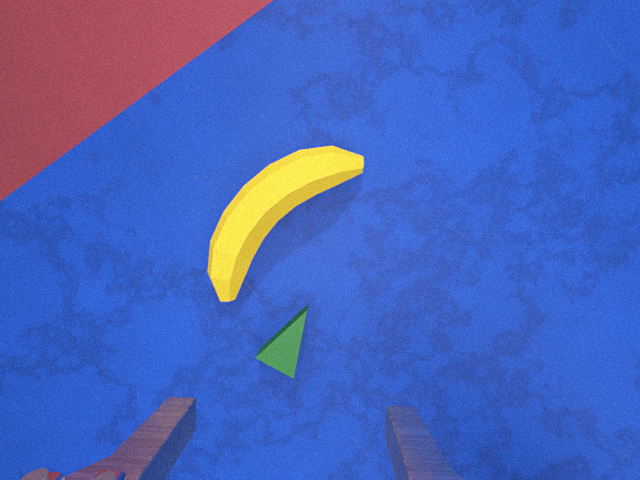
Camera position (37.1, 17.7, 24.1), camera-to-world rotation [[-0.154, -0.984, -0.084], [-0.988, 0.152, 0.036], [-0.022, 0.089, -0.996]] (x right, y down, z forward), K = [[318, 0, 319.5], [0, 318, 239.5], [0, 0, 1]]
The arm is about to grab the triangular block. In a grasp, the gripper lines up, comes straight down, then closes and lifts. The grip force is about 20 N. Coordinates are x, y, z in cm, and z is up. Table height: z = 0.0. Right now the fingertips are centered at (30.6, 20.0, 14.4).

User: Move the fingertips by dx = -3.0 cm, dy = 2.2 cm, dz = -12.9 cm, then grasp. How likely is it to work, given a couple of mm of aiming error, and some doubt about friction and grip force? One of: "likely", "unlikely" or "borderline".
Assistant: likely

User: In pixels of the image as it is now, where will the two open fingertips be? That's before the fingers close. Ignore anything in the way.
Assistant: (245, 346) and (329, 349)
